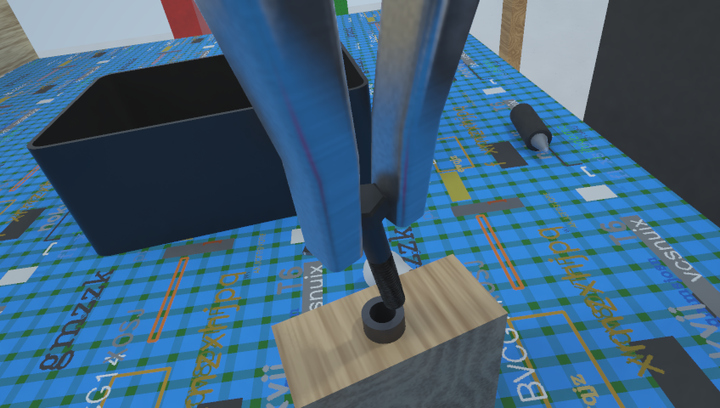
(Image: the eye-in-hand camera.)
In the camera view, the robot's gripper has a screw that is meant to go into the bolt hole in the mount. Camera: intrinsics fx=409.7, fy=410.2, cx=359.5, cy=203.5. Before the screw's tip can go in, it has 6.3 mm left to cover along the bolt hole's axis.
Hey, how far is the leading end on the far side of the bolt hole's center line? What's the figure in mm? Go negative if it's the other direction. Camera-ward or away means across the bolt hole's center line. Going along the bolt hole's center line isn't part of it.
-2
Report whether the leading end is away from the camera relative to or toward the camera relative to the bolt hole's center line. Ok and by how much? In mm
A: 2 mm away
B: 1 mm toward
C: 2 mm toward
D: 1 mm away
C
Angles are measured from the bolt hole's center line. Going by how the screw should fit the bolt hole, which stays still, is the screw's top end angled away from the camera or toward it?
The top end is angled 9 degrees toward the camera.
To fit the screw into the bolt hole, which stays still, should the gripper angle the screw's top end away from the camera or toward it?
Angle the top end 9 degrees away from the camera.
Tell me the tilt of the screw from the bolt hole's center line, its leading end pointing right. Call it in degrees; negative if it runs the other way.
8
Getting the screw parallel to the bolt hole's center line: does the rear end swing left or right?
Right
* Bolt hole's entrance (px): [382, 312]
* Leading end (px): [394, 299]
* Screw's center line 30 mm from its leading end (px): [368, 224]
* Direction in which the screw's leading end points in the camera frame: [0.24, 0.69, 0.68]
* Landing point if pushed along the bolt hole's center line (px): [396, 315]
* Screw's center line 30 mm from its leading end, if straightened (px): [385, 207]
